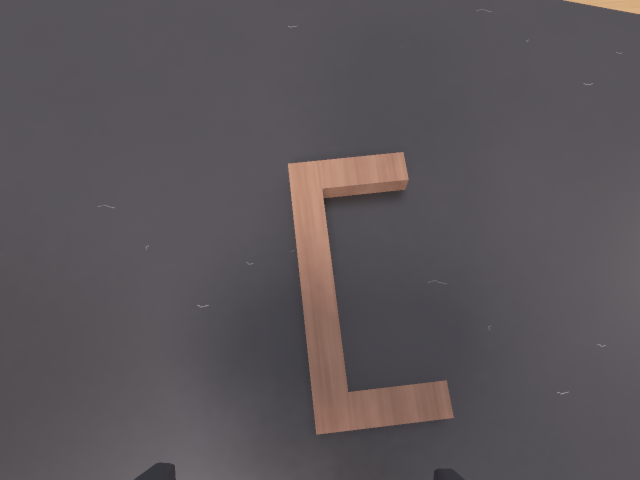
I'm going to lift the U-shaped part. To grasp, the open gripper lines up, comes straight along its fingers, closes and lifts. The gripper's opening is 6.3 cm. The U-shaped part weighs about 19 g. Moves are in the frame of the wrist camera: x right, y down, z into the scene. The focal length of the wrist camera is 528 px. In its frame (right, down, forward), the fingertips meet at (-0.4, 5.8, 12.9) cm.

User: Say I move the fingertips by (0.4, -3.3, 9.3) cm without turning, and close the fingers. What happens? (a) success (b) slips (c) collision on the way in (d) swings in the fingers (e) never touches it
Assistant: e

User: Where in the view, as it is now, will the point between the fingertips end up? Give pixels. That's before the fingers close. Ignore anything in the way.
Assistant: (320, 298)

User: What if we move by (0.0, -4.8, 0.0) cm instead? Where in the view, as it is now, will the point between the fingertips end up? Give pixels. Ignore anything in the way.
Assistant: (304, 282)
